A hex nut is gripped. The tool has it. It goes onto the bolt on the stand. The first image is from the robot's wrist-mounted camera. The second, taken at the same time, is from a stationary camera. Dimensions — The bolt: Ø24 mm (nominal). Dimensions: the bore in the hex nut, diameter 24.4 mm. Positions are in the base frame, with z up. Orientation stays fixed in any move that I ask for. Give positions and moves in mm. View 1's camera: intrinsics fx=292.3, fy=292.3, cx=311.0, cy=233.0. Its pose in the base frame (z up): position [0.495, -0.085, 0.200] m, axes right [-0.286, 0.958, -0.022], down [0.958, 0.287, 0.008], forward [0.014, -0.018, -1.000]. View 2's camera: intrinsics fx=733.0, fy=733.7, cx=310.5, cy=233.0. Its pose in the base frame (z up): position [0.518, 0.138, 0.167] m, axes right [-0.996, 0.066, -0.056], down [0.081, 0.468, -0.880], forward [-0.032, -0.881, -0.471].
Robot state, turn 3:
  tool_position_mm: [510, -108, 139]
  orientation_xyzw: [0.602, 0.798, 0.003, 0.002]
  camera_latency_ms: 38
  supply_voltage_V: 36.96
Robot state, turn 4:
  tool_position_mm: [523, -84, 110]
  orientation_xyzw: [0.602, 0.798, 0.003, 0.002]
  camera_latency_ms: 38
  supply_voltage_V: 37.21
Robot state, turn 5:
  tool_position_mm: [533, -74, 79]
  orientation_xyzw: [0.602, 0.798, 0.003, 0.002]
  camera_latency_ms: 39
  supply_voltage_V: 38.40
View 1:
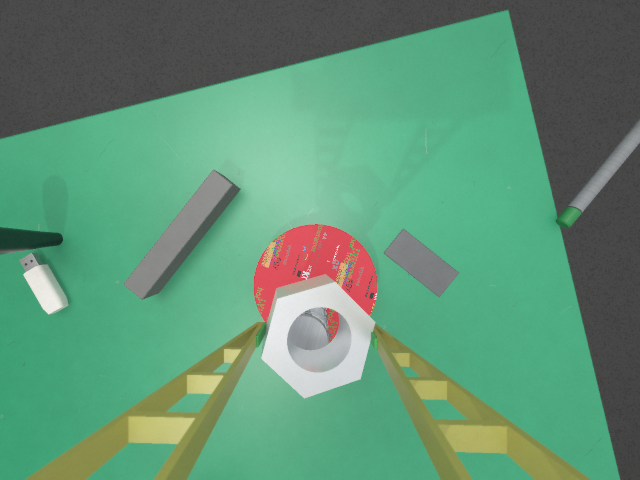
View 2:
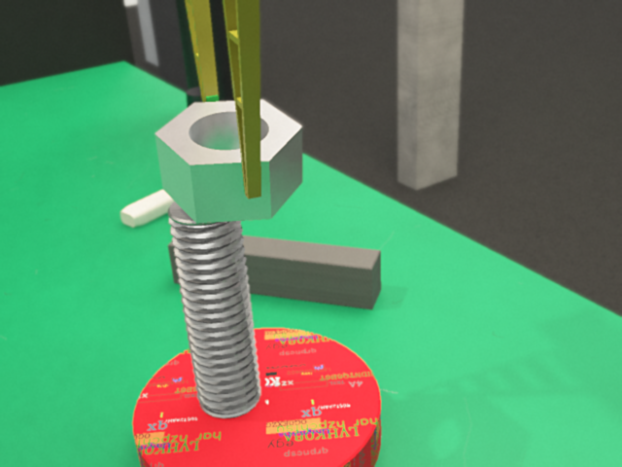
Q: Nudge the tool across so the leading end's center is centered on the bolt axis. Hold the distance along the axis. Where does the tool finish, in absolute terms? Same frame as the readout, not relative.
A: [543, -75, 79]
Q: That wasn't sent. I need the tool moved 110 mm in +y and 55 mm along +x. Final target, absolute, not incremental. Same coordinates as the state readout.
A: [588, 36, 79]
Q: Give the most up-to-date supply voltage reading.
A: 38.40 V
